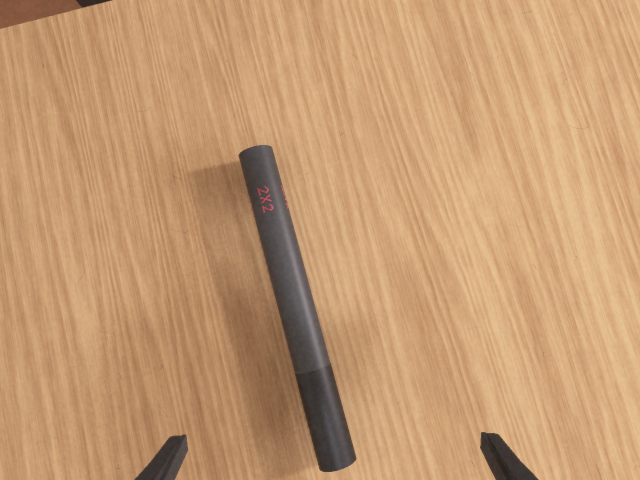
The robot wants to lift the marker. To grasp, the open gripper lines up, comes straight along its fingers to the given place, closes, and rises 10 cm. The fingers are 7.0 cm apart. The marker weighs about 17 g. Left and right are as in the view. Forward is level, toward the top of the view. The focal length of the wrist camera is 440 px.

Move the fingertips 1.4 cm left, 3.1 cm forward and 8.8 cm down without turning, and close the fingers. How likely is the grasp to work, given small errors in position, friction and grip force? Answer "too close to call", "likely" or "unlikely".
likely

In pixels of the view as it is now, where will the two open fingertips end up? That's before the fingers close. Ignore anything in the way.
(222, 305) and (378, 303)
